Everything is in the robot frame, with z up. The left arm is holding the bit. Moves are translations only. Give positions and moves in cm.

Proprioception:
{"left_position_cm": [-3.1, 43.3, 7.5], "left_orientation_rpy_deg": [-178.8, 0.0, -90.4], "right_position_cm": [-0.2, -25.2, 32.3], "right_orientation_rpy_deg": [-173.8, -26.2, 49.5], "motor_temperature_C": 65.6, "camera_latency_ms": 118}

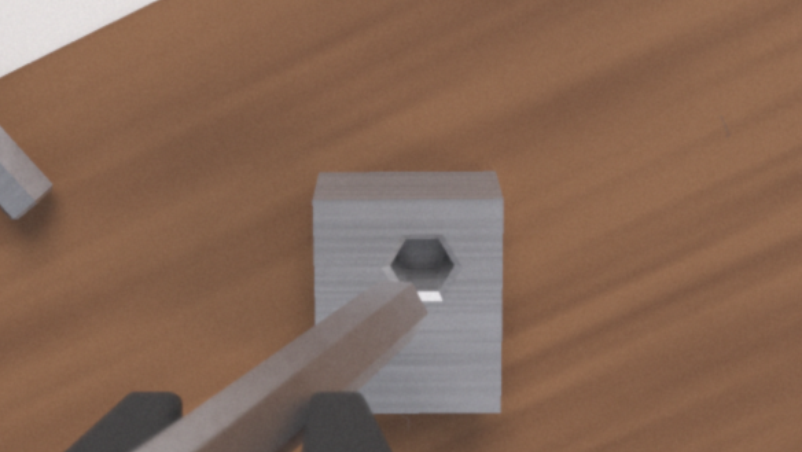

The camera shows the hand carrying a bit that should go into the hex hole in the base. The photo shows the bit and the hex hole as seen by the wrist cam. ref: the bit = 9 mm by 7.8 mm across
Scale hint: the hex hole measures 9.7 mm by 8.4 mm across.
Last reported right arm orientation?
[-173.8, -26.2, 49.5]
